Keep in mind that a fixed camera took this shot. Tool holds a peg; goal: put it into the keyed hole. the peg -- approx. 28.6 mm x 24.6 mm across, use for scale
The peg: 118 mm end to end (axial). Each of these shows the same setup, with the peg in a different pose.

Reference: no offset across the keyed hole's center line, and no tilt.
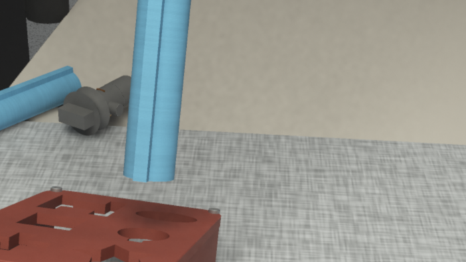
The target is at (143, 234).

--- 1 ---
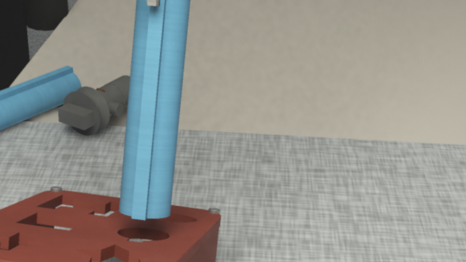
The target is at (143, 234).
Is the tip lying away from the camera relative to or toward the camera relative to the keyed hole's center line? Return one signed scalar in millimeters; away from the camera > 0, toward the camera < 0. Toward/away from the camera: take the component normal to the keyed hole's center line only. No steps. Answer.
-3.1

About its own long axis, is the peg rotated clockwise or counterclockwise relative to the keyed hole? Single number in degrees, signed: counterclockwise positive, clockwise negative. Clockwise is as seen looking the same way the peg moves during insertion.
5

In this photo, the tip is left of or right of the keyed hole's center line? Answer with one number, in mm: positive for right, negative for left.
-0.4

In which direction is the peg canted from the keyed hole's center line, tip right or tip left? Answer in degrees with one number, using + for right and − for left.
0
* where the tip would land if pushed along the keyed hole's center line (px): (142, 235)
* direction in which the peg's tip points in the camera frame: [-0.11, 0.98, 0.18]

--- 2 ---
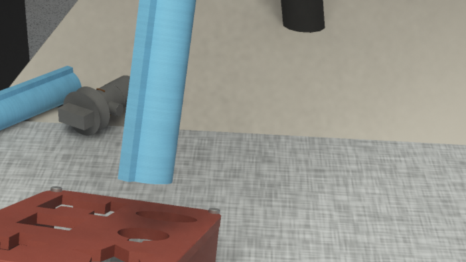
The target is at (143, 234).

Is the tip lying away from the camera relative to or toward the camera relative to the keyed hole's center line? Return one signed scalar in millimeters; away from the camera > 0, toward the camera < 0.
-11.1

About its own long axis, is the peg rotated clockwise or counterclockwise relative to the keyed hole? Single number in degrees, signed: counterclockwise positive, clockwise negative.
-25

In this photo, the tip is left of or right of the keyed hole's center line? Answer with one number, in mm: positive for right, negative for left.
-1.0

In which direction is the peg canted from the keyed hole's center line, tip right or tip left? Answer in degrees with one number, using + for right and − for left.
-2
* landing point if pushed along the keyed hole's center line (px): (140, 239)
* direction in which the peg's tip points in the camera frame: [-0.15, 0.98, 0.16]

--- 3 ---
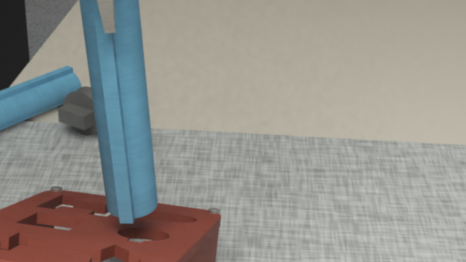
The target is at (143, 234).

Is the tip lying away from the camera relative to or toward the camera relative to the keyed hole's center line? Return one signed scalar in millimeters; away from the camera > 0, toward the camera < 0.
1.3

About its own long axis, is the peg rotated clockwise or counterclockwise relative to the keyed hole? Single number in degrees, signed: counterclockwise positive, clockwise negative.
7

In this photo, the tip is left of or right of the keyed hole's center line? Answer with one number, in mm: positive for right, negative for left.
-6.7

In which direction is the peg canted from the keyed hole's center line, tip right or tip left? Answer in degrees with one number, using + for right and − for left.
9
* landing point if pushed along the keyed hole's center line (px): (129, 232)
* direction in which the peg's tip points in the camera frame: [0.01, 0.84, 0.54]

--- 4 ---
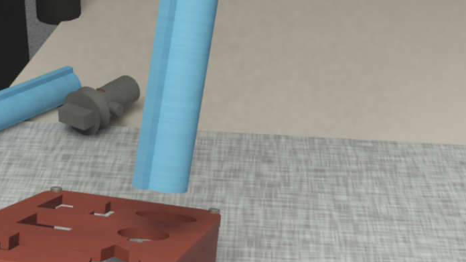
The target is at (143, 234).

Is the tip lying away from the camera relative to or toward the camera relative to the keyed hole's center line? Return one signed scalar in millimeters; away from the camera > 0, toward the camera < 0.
-7.6

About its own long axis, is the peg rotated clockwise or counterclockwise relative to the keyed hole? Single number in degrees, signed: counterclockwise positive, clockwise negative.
-31

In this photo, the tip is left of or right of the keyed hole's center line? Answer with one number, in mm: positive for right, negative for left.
6.5

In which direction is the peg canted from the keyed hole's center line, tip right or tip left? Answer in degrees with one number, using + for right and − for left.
-4
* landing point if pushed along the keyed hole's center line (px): (156, 238)
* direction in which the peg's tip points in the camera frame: [-0.18, 0.97, 0.18]

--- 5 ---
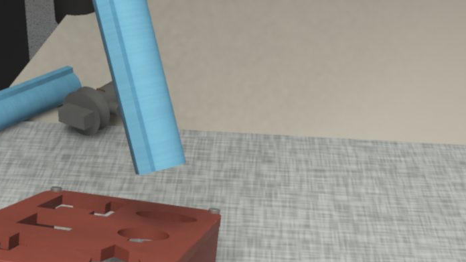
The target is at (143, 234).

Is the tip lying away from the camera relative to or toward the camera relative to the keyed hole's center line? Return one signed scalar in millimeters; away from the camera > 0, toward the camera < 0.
-4.3

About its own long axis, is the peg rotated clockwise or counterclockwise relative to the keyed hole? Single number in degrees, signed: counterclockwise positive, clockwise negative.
-12

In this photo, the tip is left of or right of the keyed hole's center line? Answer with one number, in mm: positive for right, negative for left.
5.5

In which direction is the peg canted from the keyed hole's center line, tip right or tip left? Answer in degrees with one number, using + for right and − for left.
19
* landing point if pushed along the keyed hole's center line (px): (154, 237)
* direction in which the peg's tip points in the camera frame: [0.23, 0.97, 0.11]

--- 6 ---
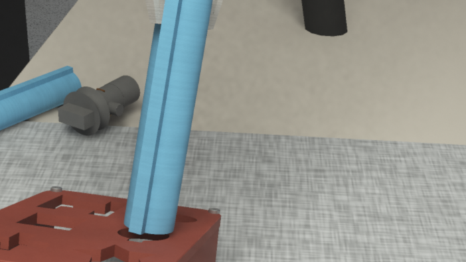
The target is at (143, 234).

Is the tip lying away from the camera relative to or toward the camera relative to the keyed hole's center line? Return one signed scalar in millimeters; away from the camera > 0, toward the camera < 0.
1.9

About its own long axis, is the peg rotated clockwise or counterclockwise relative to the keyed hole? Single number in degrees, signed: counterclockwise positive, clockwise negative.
-9

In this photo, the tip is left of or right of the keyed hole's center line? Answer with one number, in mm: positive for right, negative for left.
2.2

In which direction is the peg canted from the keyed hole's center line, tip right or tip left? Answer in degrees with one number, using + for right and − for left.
-4
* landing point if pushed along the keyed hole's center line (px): (148, 233)
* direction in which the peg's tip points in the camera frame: [-0.19, 0.96, 0.22]

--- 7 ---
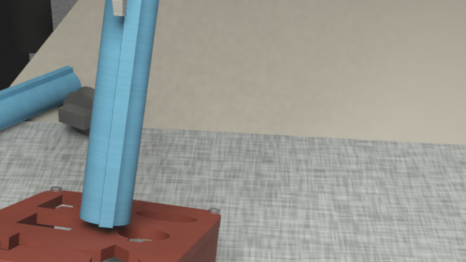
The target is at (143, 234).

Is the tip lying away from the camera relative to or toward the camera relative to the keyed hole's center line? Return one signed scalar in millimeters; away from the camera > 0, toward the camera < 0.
5.2

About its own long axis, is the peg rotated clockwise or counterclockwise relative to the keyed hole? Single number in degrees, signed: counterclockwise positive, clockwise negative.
19

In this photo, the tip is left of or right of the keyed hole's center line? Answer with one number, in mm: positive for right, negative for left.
-19.2

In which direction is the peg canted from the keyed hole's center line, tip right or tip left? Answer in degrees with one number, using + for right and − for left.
-2
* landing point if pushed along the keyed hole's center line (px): (104, 228)
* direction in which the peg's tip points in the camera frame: [-0.16, 0.97, 0.18]
